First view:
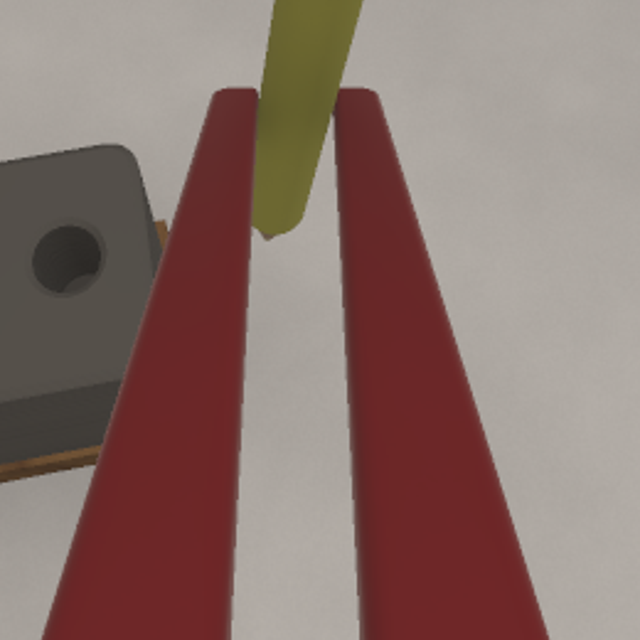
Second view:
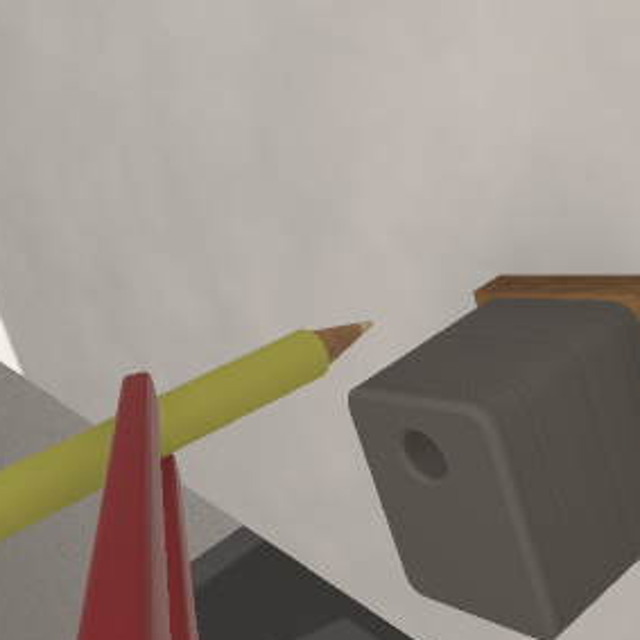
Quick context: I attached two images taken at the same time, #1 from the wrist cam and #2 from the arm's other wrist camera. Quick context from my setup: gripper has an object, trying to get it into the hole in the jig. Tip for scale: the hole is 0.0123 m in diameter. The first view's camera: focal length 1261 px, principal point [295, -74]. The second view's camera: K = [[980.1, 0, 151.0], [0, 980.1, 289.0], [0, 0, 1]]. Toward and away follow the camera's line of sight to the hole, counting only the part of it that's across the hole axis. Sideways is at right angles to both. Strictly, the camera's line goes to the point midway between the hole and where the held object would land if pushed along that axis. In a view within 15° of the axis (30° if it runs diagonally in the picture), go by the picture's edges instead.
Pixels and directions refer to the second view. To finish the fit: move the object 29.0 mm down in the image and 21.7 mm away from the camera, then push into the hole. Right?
Not yet. Swing the object's tail end 4° down in the image and 3° away from the camera, pivoting on its leading end. Then make that move, and push it straight in.
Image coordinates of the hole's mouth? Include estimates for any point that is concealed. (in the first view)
[65, 256]
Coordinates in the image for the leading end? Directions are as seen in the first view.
[267, 238]
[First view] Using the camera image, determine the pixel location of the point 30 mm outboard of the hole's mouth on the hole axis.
[36, 198]
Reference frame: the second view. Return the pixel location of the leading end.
[371, 323]
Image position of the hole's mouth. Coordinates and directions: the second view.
[421, 457]
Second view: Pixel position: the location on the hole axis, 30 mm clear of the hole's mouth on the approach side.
[325, 528]
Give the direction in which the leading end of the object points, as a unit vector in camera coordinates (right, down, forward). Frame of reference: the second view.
[0.81, -0.33, 0.49]
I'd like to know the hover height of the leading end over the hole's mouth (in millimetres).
5.7 mm
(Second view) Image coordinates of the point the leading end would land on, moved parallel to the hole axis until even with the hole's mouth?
[390, 311]
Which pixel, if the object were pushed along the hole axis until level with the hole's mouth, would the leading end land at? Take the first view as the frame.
[267, 248]
